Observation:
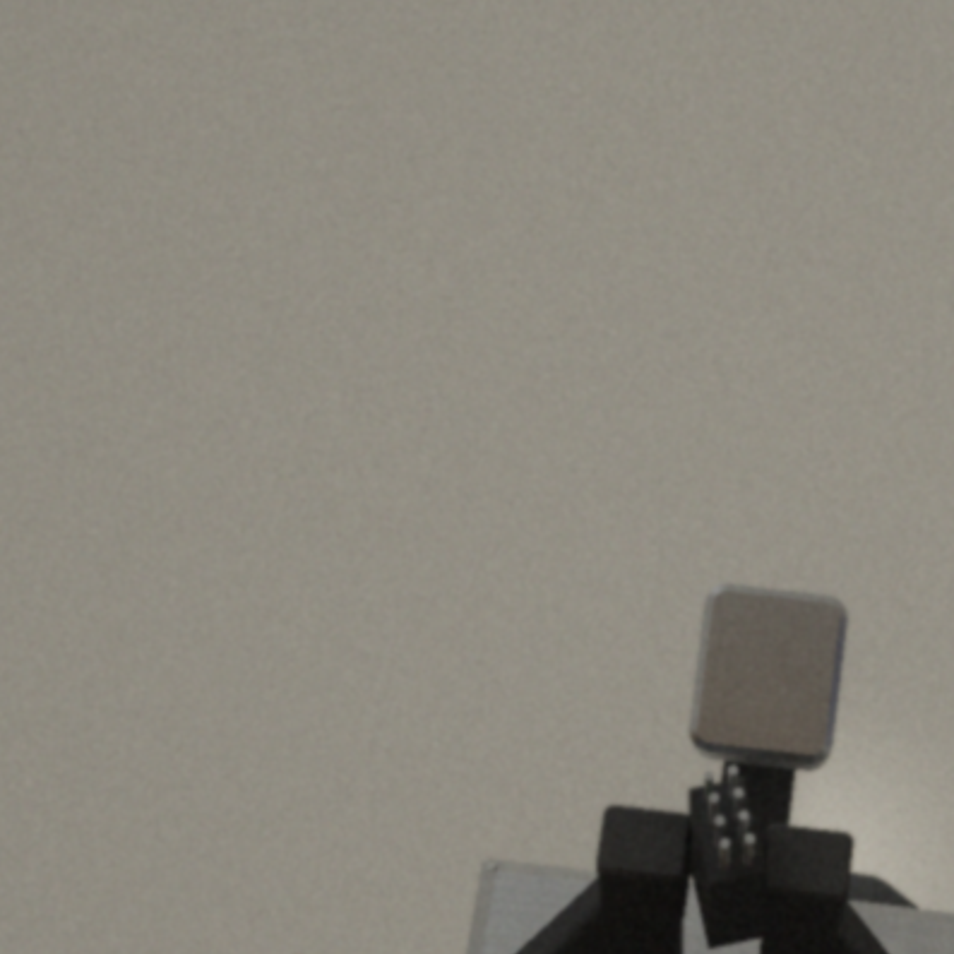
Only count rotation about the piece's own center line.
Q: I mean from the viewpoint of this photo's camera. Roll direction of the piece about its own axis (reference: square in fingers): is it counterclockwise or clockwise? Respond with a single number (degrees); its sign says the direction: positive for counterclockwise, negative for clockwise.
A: 19

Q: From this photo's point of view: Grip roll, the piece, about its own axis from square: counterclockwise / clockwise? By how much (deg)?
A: 19° counterclockwise

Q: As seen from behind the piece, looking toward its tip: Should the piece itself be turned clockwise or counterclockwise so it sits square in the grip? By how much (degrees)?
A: 19° counterclockwise
